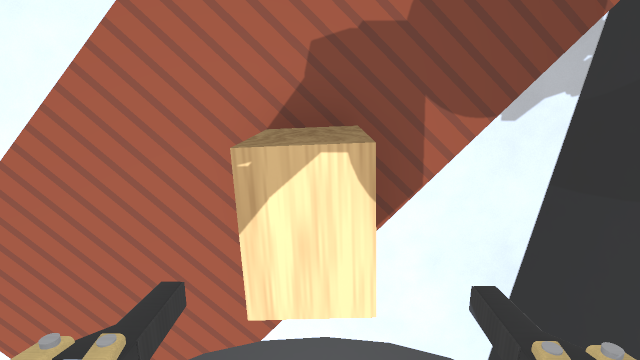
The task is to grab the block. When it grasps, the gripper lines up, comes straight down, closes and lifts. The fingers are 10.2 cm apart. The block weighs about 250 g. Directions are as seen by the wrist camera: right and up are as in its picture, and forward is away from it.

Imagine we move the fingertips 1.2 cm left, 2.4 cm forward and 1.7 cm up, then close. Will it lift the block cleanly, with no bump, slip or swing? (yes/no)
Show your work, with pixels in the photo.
Open fingertips: (180, 235) and (417, 237)
Their height above the table: 8.9 cm
Way in: clear.
Between the pads: nothing. They close 0.2 cm short of it.
Answer: no

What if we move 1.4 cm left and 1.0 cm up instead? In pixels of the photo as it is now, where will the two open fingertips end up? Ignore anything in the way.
(146, 267) and (430, 270)

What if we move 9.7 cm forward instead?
(244, 244) and (403, 246)

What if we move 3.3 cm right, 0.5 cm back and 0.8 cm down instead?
(273, 321) and (572, 326)

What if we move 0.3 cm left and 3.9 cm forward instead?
(211, 266) and (428, 269)

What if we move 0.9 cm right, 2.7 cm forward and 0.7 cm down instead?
(230, 290) and (464, 293)
